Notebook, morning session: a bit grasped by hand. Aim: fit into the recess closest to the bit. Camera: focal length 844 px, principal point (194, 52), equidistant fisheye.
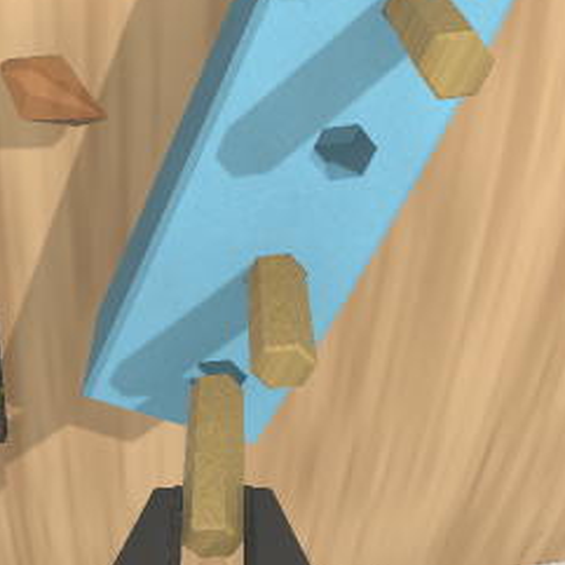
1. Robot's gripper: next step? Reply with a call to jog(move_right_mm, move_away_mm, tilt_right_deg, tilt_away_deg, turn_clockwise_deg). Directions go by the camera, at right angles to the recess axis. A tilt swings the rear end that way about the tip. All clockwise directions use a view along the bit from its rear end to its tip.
jog(0.3, 0.2, 1, 0, 0)
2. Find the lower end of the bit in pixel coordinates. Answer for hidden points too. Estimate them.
(216, 389)
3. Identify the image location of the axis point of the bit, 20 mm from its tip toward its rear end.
(213, 479)
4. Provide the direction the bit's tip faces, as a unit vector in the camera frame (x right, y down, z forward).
[0.04, -0.36, 0.93]
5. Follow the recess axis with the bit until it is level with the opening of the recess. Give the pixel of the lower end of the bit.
(216, 378)
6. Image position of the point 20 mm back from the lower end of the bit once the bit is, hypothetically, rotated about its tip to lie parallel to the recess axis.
(215, 480)
